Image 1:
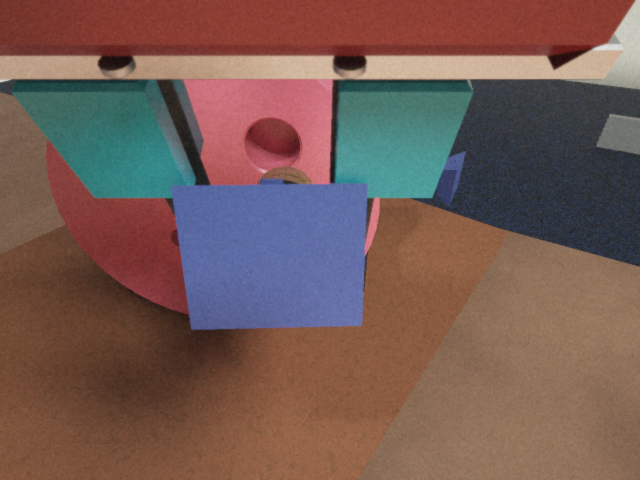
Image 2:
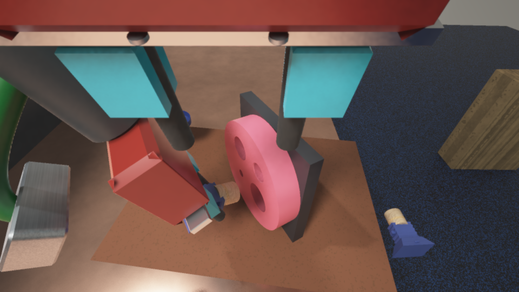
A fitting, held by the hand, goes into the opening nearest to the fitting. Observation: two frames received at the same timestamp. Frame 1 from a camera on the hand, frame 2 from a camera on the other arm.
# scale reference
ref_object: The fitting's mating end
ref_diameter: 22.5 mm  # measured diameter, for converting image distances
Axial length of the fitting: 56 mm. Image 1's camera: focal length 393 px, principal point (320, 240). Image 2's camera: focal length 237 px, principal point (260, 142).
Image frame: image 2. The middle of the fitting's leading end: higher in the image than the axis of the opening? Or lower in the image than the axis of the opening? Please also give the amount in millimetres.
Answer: 9 mm lower
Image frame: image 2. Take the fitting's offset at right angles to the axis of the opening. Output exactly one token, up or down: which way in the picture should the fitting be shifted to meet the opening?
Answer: up
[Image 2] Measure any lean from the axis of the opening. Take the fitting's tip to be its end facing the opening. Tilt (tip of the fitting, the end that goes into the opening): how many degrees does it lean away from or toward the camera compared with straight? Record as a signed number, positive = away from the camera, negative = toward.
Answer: 14°
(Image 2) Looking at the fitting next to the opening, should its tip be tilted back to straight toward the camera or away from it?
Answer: Its tip should be tilted back toward the camera.
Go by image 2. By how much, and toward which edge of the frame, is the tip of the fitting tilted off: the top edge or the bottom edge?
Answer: 8° toward the bottom edge
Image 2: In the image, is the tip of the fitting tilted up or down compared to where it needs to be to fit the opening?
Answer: down
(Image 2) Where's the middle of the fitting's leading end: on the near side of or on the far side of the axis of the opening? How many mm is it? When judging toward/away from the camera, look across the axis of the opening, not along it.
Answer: 1 mm to the near side
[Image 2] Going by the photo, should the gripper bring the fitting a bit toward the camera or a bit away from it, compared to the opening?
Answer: A bit away from the camera, 1 mm.
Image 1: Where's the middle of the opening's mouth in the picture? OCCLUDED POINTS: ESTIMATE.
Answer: (272, 147)
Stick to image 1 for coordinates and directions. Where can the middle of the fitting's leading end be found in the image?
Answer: (285, 197)
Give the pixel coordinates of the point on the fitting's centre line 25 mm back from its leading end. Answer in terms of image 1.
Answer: (281, 218)
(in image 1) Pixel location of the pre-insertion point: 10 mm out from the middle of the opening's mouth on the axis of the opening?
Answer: (269, 157)
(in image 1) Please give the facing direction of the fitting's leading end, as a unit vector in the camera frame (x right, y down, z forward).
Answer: [-0.03, -0.36, 0.93]
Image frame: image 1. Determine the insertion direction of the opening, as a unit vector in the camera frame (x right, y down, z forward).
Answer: [0.00, -0.60, 0.80]
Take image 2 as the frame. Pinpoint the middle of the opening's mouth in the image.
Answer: (258, 172)
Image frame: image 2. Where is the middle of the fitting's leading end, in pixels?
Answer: (235, 191)
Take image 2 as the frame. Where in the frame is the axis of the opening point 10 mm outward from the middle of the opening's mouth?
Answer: (250, 176)
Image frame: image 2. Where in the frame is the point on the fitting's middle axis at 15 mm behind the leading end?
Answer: (222, 194)
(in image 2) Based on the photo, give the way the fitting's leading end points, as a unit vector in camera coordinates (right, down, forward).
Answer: [0.81, -0.12, 0.57]
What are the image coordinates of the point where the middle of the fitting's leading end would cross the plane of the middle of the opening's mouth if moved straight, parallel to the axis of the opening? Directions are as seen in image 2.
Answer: (261, 180)
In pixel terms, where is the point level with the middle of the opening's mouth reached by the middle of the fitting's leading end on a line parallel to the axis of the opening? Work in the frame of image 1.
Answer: (291, 157)
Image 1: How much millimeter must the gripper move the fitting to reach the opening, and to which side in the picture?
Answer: 9 mm to the left
